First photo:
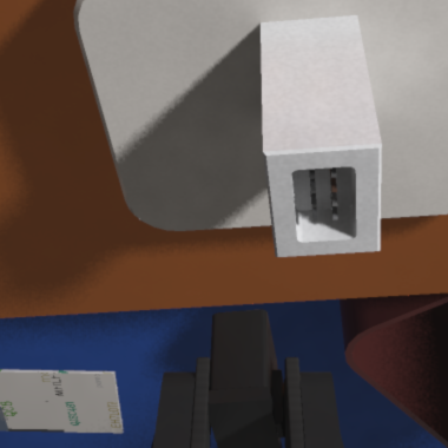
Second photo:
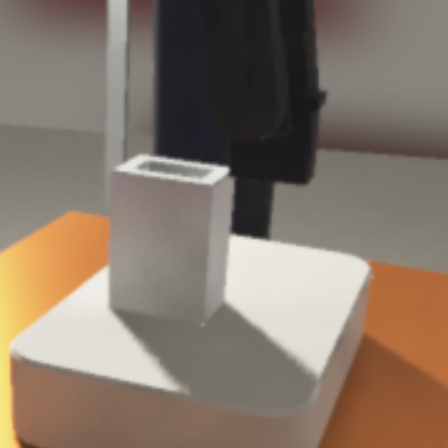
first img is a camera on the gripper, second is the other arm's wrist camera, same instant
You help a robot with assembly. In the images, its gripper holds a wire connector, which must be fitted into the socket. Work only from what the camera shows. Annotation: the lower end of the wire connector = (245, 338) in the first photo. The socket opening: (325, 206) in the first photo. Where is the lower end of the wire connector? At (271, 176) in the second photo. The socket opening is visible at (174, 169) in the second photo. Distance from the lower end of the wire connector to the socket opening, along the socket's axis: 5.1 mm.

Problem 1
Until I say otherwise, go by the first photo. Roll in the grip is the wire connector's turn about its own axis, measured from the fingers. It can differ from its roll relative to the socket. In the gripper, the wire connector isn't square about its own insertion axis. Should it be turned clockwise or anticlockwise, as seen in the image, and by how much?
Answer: clockwise, 8°

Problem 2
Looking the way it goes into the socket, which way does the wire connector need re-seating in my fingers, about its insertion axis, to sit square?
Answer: Clockwise

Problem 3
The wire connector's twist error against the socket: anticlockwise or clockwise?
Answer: The twist error is anticlockwise.

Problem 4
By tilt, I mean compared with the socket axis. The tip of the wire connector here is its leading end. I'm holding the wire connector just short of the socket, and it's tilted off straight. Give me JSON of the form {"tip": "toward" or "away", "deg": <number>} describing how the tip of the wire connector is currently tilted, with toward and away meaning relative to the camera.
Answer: {"tip": "away", "deg": 2}

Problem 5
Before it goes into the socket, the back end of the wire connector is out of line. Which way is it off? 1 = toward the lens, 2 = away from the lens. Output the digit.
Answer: 1

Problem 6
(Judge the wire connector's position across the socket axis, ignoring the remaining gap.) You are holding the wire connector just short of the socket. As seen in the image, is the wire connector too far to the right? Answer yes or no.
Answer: No

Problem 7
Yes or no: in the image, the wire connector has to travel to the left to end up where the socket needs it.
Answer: No

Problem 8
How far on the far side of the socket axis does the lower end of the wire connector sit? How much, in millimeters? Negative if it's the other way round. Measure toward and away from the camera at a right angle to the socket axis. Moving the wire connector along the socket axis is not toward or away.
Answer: +24.8

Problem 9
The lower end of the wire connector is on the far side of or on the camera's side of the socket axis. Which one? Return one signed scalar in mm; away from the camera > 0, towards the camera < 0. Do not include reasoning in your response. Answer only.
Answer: +24.8
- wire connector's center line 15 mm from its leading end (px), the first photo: (245, 429)
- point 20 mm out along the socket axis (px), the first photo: (337, 328)
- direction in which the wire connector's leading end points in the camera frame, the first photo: [0.00, -0.61, 0.79]
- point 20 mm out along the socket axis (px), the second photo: (179, 71)
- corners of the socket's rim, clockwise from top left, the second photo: (132, 168), (147, 159), (214, 169), (202, 179)
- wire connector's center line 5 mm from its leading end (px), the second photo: (273, 150)
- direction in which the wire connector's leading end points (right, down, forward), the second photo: [-0.03, 0.90, 0.43]
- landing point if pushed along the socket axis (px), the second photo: (269, 202)
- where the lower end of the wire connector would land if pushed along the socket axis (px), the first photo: (245, 311)

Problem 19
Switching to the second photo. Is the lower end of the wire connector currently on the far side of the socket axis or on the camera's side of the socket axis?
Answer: camera's side

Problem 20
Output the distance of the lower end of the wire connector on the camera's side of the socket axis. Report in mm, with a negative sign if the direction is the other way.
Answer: +19.9
